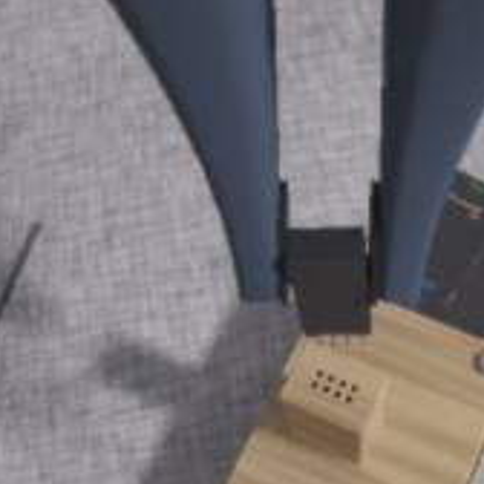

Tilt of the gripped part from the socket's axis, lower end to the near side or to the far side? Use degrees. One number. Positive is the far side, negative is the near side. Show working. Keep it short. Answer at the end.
If it were straight, the gripped part would be seen about 20° from end-on
It's seen about 23° from end-on
Its top leans 23 - 20 = 3° to the far side, so its lower end points to the near side
Final answer: -3
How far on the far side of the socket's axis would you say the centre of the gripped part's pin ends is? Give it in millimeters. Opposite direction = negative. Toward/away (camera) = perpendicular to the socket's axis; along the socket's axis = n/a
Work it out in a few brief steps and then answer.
Lower end at [341, 337], socket at [333, 386]
Gap along the axis ≈ 21.5 mm
Pushed straight in, it lands at [343, 374]
Its miss has a component of 11.3 px to the far side
Scale that way ≈ 4.73 px/mm
Offset = 11.3 / 4.73 = 2.4 mm
Final answer: 2.4
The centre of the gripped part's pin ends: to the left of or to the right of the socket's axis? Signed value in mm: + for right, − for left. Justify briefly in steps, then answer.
Lower end at [341, 337], socket at [333, 386]
Gap along the axis ≈ 21.5 mm
Pushed straight in, it lands at [343, 374]
Its miss has a component of 10.2 px right
Scale that way ≈ 4.96 px/mm
Offset = 10.2 / 4.96 = 2.1 mm
Final answer: 2.1
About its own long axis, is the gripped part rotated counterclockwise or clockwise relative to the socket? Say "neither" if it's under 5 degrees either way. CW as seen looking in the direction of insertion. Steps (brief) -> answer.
Across its lower end, its midline runs from [317, 337] to [364, 336]
Matched to the socket, that would run from [320, 328] to [362, 345]
So it's rolled about 24° counterclockwise
Final answer: counterclockwise
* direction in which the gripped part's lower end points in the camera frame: [0.11, 0.43, 0.90]
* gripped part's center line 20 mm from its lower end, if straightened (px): [338, 292]
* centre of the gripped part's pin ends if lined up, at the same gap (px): [330, 350]
